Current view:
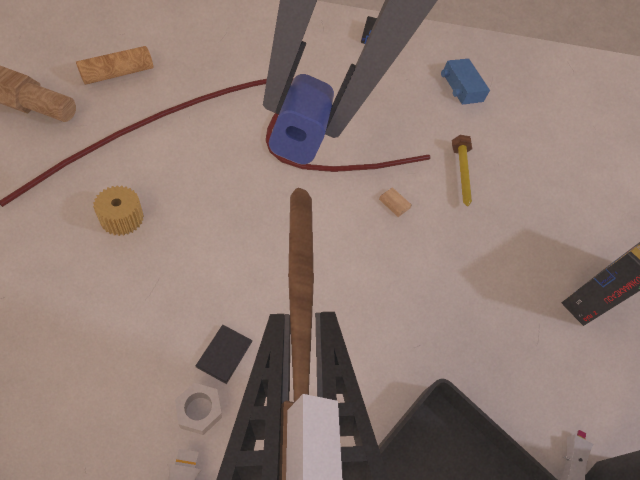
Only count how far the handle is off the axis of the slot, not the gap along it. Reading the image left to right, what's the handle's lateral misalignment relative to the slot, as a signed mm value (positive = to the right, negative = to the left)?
+9 mm

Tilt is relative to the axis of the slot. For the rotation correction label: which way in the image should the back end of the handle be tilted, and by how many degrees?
Left, 9°

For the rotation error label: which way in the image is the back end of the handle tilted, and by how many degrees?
Right, 9°

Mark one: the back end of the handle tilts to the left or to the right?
right

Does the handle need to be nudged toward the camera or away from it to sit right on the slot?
Away from it

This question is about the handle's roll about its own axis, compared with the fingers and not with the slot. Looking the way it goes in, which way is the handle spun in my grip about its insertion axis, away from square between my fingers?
Clockwise
